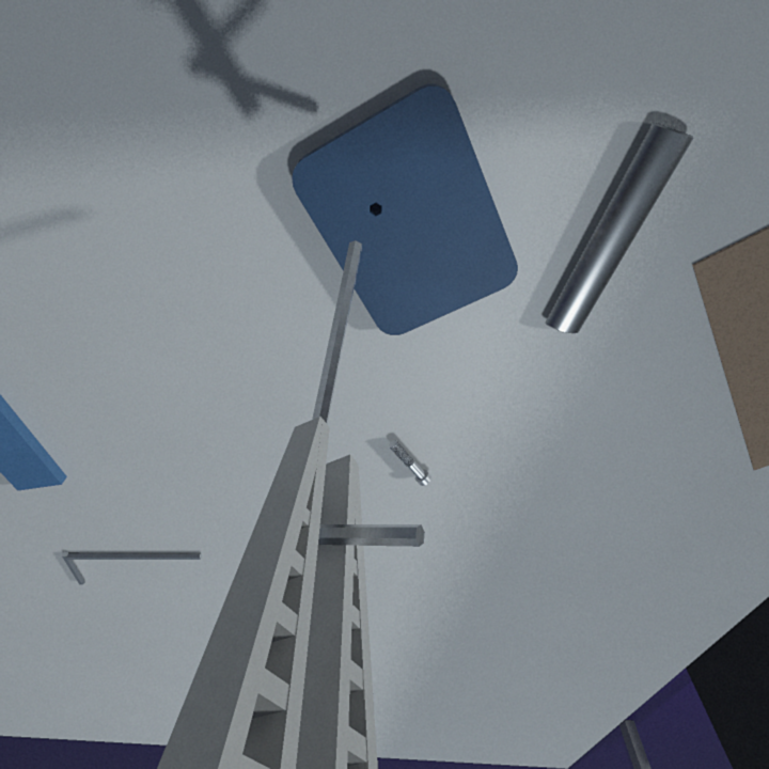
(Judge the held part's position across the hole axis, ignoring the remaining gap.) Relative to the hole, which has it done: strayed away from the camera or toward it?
toward
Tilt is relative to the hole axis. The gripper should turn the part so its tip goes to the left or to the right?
So the tip goes to the left.
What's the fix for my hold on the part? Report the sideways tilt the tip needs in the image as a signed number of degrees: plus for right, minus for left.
-6°
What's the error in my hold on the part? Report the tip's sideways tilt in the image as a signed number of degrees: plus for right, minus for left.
6°
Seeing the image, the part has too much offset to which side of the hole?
The left
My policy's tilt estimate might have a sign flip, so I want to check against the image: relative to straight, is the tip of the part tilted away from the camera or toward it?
The tip is tilted toward the camera.
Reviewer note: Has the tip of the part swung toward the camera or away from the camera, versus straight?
The tip has swung 25° toward the camera.
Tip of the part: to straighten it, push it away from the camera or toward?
Away
